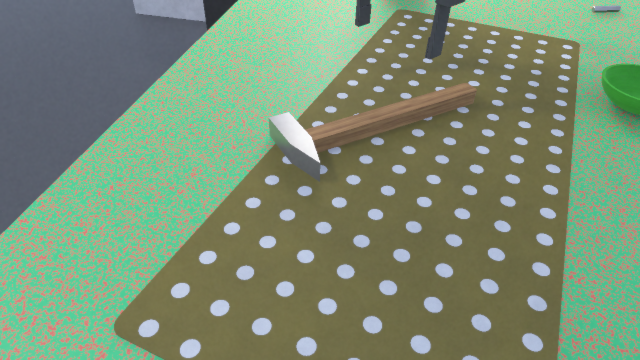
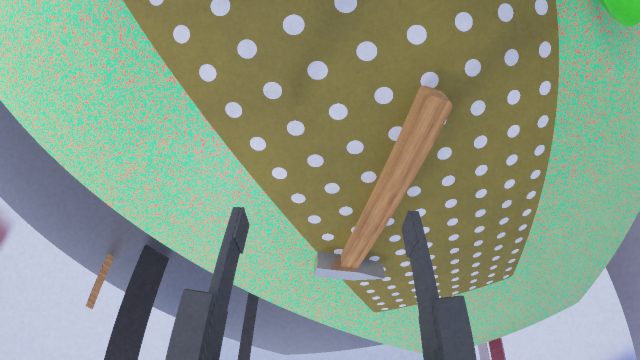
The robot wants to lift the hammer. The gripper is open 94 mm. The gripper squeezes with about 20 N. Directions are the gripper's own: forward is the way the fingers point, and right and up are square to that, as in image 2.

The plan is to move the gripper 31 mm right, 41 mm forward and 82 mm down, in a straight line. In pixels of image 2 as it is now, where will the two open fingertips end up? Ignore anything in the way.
[307, 238] and [407, 239]

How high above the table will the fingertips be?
20 mm

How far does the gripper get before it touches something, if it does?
All the way

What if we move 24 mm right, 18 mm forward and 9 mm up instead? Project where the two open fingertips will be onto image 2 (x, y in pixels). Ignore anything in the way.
[288, 185] and [437, 187]

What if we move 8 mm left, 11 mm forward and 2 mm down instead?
[239, 203] and [387, 207]

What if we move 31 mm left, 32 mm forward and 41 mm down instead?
[229, 215] and [346, 219]

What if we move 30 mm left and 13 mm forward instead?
[208, 198] and [353, 203]
